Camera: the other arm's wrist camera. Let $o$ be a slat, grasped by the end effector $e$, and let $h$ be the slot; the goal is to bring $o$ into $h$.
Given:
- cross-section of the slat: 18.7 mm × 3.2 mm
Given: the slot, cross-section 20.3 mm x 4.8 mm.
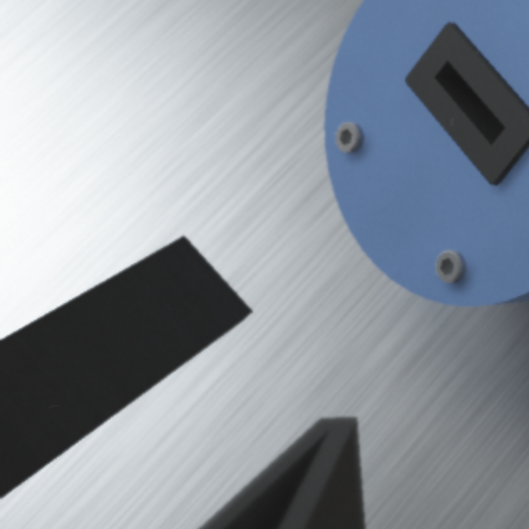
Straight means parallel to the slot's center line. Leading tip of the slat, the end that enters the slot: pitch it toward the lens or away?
Toward the lens
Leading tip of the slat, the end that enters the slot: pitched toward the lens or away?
Away
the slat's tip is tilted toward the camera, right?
no
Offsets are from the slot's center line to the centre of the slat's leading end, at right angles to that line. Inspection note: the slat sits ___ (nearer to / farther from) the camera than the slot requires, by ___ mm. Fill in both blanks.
Farther from, 26.6 mm
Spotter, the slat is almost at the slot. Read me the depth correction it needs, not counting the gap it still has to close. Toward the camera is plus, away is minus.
+26.6 mm
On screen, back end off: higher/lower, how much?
Lower, 17°
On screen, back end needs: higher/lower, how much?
Higher, 17°
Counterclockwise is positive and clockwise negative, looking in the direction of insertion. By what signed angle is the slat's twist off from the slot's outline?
-9°
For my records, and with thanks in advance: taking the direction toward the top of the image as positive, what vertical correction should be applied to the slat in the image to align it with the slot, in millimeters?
+34.4 mm
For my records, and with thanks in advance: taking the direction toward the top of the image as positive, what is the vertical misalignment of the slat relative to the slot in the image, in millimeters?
-34.4 mm
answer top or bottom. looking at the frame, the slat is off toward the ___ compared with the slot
bottom
